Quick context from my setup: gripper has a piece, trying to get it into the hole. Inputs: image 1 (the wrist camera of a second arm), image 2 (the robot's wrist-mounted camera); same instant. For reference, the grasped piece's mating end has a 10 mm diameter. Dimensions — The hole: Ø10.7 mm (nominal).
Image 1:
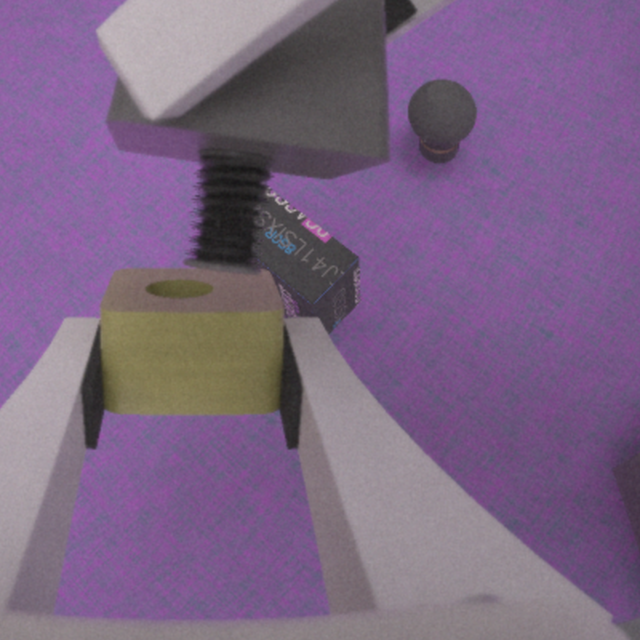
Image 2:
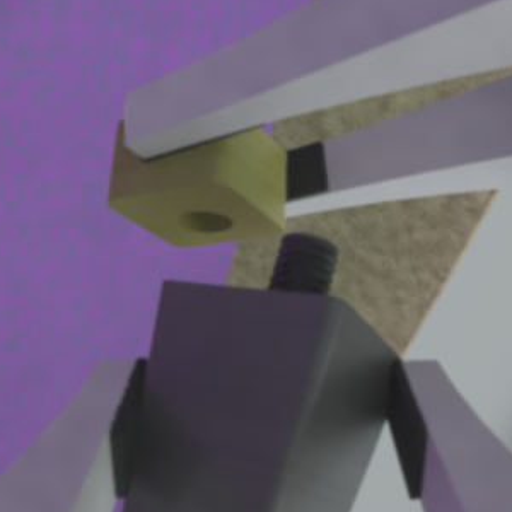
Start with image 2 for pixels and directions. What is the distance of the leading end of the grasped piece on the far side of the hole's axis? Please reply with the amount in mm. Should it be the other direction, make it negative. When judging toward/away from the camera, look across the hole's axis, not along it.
-15.7
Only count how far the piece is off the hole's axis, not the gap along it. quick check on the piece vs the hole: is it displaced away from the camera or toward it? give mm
toward the camera, 15.7 mm
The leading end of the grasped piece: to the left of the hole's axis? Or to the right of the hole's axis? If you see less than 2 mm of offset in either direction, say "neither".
Right
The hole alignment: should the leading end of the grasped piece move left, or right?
Left
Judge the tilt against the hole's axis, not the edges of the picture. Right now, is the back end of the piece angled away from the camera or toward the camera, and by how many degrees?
Toward the camera, 2 degrees
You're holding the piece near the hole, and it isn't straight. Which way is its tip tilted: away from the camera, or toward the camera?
away
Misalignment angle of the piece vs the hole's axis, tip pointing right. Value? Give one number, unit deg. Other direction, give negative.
14
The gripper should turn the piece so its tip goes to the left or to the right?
So the tip goes to the left.
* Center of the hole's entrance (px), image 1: (179, 288)
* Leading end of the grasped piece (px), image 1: (221, 269)
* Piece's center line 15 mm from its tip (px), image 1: (237, 147)
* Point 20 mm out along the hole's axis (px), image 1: (179, 160)
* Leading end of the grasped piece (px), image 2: (311, 244)
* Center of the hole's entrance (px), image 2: (204, 222)
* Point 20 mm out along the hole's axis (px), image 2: (198, 328)
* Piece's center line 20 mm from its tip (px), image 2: (278, 362)
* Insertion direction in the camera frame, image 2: [0.03, -0.91, 0.40]
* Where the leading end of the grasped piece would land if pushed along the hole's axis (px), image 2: (311, 192)
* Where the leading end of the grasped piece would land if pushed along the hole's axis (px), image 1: (220, 340)
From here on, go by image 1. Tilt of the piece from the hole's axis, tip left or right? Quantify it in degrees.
8° left
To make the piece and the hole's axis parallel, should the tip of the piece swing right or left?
Right
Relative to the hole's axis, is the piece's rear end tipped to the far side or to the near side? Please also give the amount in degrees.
12° to the far side
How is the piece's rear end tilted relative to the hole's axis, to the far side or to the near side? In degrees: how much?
12° to the far side
